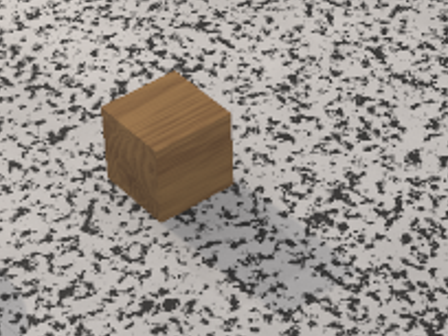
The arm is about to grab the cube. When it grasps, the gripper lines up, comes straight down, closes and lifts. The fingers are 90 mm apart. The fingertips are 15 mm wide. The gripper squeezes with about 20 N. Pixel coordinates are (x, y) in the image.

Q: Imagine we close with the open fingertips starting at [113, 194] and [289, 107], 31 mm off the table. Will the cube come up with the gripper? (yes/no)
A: yes
